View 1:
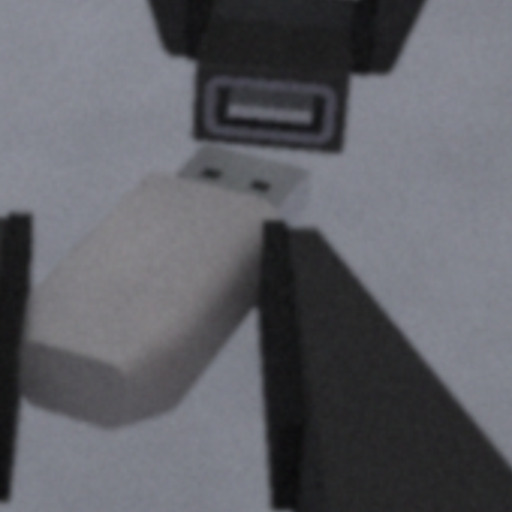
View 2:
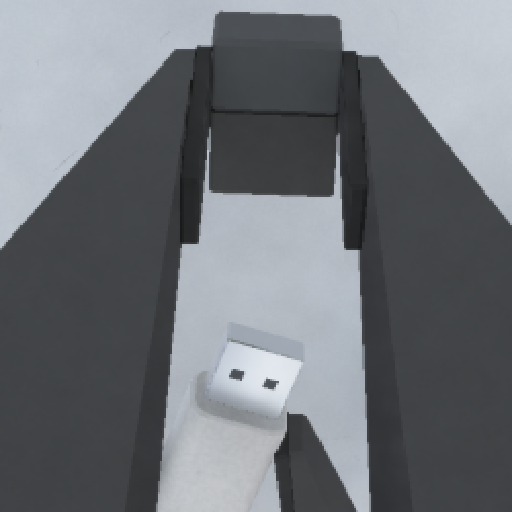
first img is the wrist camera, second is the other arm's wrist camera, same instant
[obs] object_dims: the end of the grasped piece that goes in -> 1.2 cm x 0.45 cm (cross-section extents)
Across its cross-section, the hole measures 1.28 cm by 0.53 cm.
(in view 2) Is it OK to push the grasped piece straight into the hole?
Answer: No. Tilt the grasped piece's back end 17° to the right, pivoting on its tip. Move the grasped piece 5 mm away from the viewer. Then push it straight in.

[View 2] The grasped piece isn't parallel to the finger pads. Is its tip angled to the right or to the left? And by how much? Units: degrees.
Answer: right, 25°

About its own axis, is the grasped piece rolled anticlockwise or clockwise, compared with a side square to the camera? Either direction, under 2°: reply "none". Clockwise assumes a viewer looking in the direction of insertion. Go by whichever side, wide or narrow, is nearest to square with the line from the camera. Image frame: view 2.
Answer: clockwise
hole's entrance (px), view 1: [269, 110]
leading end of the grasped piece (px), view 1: [256, 174]
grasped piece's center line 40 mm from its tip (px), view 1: [81, 375]
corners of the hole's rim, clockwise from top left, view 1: [215, 84], [326, 94], [323, 135], [213, 125]
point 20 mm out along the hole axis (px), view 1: [254, 193]
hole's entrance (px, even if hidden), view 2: [271, 177]
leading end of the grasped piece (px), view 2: [266, 340]
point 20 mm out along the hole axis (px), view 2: [266, 292]
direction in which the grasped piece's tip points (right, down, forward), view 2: [0.33, -0.86, -0.39]
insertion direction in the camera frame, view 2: [0.04, -0.92, -0.40]
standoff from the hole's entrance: 25 mm
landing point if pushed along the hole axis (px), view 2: [273, 196]
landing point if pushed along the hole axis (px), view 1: [274, 70]

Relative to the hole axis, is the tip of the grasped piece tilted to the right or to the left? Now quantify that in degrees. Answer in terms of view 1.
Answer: right, 17°
